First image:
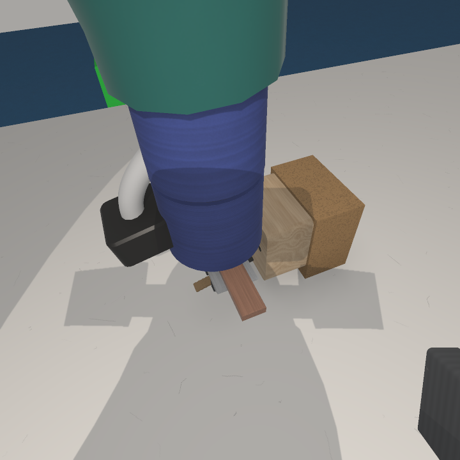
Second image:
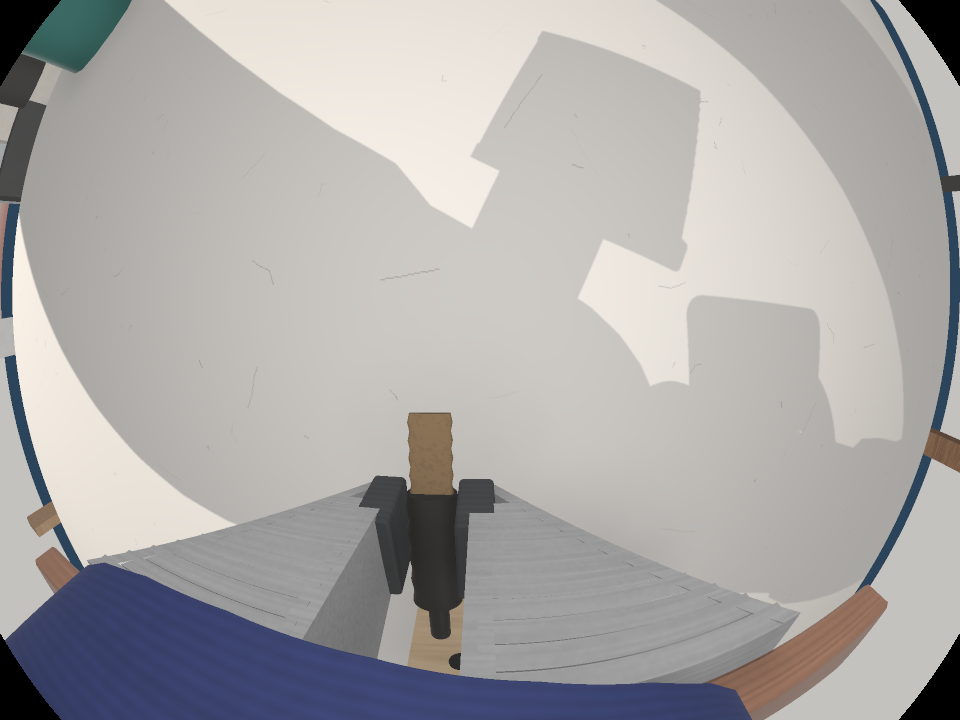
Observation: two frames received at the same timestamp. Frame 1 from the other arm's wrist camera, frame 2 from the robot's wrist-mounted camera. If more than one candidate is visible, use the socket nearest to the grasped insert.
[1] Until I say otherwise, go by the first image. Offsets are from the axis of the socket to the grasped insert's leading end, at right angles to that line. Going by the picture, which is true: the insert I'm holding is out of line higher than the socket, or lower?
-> lower
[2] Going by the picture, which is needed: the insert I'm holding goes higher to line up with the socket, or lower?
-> higher
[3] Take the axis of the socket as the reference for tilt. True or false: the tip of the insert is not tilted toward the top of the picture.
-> False
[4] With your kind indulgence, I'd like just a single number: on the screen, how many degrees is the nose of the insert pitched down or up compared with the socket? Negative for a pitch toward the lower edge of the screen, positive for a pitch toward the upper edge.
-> +8°
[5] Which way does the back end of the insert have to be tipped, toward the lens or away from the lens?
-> Toward the lens
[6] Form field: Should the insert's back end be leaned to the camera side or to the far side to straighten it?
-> The back end should be leaned 10° to the camera side.
